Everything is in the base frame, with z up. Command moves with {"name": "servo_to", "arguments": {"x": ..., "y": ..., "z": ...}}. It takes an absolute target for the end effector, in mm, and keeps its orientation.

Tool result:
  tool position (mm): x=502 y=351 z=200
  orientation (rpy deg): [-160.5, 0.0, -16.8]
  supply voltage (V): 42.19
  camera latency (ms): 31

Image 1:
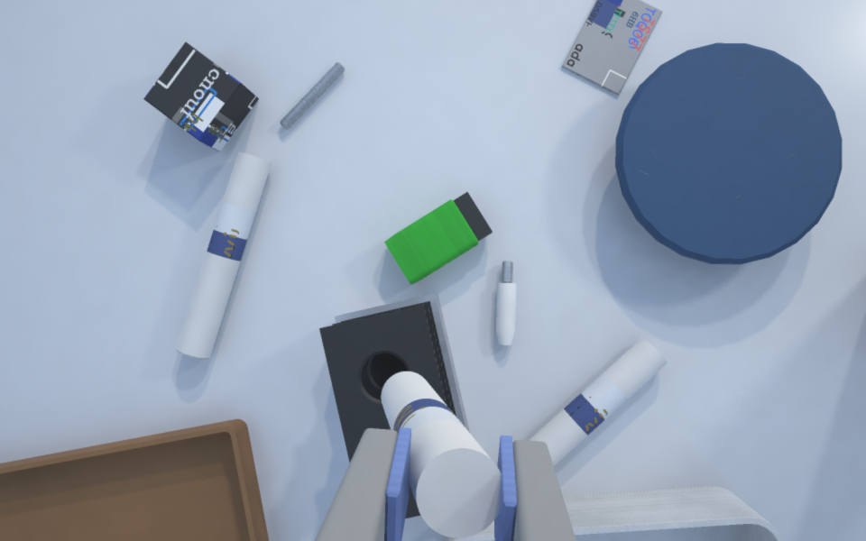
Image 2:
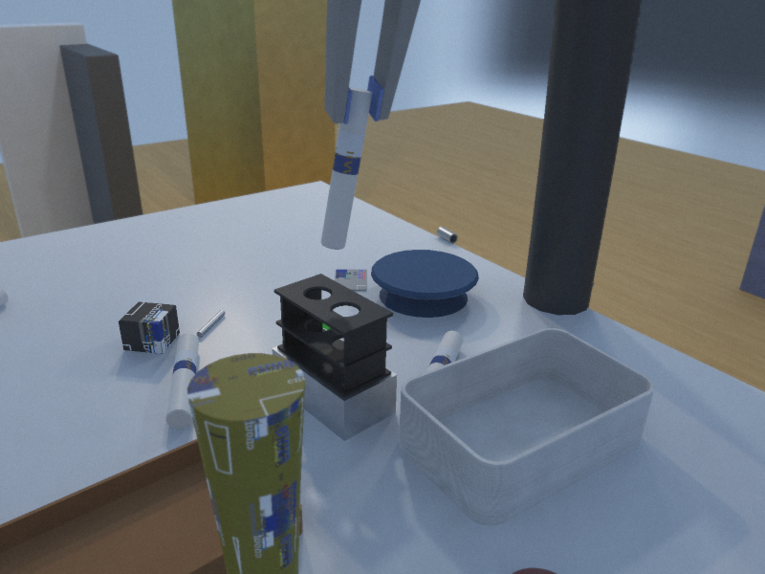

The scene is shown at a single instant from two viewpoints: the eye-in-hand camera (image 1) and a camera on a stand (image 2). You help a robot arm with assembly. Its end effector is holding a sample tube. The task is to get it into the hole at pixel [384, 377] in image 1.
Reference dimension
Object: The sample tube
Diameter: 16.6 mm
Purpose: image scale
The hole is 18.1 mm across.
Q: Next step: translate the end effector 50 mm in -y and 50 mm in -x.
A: {"name": "servo_to", "arguments": {"x": 452, "y": 301, "z": 200}}
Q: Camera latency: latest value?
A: 31 ms
